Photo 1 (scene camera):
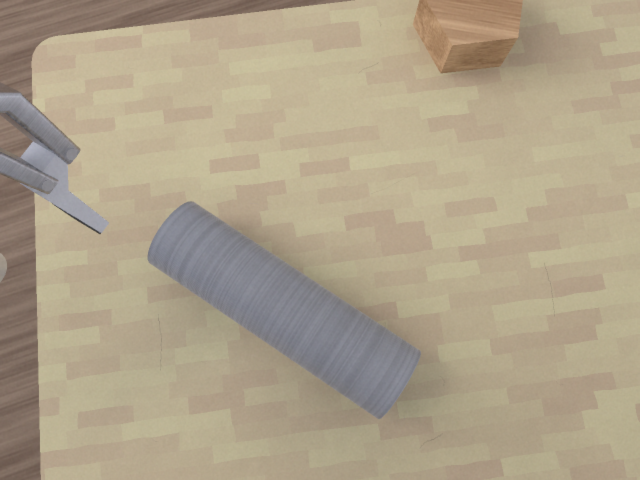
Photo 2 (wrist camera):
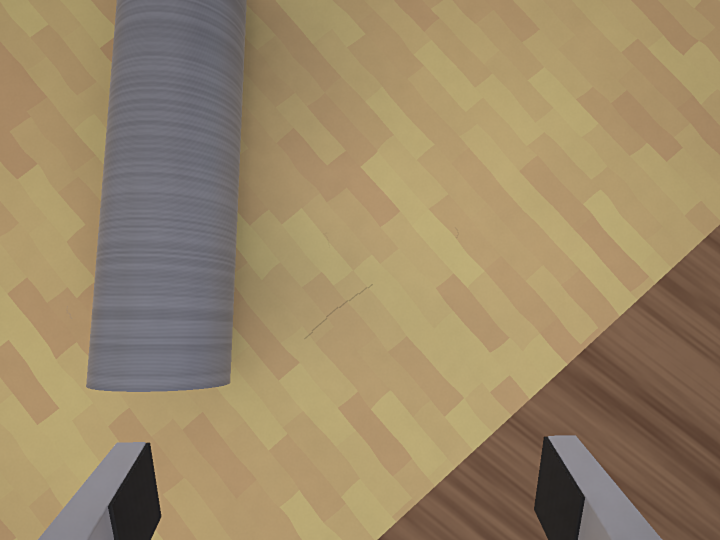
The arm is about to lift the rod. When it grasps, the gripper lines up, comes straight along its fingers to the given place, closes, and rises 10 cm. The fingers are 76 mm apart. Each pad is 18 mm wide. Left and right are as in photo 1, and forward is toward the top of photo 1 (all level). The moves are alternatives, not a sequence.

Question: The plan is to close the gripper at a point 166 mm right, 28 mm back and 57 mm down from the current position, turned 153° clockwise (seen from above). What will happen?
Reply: It slips out as the fingers close.

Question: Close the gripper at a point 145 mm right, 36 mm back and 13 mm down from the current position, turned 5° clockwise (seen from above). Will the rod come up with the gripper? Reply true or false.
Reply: false

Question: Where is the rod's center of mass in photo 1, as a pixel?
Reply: [282, 306]

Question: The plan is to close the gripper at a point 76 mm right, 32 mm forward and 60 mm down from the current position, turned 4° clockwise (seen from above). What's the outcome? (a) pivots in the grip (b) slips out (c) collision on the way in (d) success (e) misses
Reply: d

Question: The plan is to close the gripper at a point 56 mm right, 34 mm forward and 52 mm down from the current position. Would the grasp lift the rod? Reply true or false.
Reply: true

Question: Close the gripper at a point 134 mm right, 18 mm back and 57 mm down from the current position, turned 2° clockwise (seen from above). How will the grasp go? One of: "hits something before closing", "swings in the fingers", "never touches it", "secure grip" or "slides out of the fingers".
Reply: secure grip

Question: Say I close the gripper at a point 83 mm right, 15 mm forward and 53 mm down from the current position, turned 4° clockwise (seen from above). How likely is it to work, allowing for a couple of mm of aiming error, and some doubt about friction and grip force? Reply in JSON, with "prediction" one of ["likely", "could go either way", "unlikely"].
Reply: {"prediction": "likely"}

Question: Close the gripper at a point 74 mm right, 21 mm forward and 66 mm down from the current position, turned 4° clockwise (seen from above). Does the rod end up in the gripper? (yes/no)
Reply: yes

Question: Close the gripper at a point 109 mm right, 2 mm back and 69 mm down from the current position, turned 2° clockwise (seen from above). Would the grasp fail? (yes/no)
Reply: no
